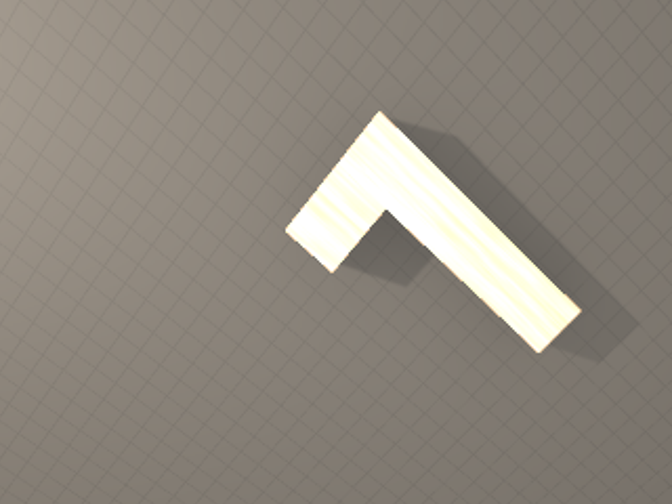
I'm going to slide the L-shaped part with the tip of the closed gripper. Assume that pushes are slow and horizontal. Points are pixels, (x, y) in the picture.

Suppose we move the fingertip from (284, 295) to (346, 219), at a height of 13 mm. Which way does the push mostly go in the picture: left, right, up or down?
up

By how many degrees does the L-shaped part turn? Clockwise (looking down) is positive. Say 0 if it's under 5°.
19
